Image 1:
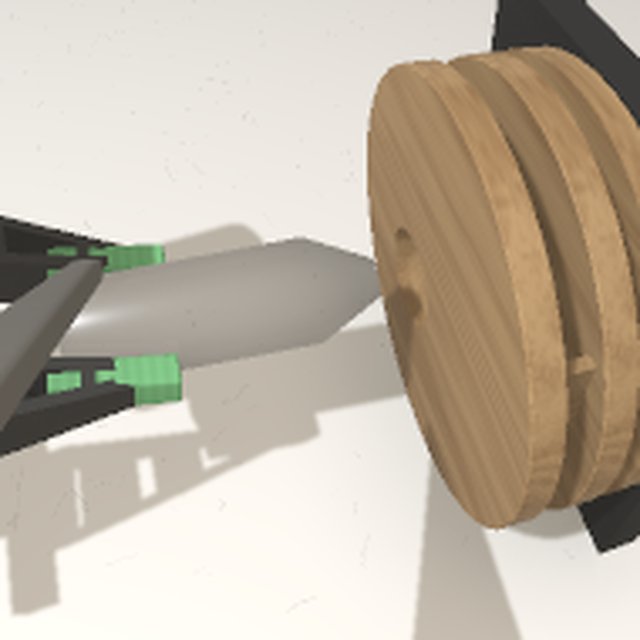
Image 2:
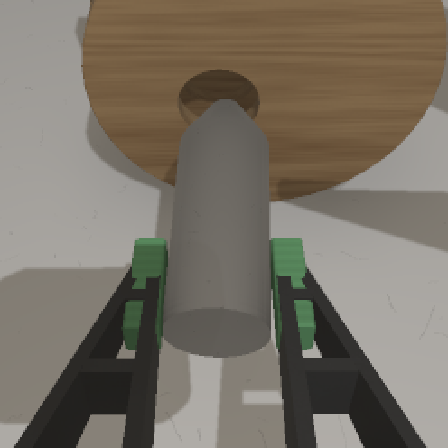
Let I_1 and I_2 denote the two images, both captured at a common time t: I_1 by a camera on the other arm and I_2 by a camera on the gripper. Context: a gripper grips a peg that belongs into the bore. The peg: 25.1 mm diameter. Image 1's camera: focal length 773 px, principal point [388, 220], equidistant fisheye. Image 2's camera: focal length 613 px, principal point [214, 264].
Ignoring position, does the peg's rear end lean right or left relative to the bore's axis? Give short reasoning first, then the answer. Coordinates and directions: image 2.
Tip at [225, 111]
50 mm back along its center line: [219, 252]
If it were straight, that would be at [227, 248]
The difference has a component of 8.3 px left
At about 4.05 px/mm, that's 8.3 / 4.05 = 2.0 mm
Its rear end leans asin(2.0 / 50) = 2° that way, so its tip points right
So: Left
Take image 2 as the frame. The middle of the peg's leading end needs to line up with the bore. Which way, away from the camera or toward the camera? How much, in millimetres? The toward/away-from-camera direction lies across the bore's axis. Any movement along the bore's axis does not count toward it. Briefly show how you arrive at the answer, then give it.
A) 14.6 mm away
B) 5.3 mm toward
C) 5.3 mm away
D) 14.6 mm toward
Image 2: tip at [225, 111], bore at [218, 104]
Image 1: tip at [375, 277], bore at [410, 278]
Let g be the gap along the axis, d the offset away from image 2's camera, and s the offset to the right in image 2
s ≈ 2.1 mm
In image 2 it looks 2.1 mm out along the axis: 0.64 g + 0.76 d - 0.01 s = 2.1
In image 1 it looks 8.0 mm out along the axis: 0.97 g + 0.19 d - 0.15 s = 8.0
Solving: g = 9.6 mm, d = -5.3 mm
So: C
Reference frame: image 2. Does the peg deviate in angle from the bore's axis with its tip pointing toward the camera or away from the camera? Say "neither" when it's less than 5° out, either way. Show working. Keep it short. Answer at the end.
If it were straight, the peg would be seen about 41° from end-on
It's seen about 43° from end-on
Its rear end leans 43 - 41 = 2° away from the camera, so its tip points toward the camera
So: neither
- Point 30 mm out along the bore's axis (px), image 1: [289, 302]
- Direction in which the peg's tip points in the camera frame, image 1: [0.97, -0.18, 0.17]
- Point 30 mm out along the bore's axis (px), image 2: [219, 175]
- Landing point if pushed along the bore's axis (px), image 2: [225, 90]
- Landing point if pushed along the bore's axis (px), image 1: [414, 269]
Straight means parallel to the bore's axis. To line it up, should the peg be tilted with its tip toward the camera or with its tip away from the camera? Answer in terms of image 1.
Tilt it 3° with its tip away from the camera.
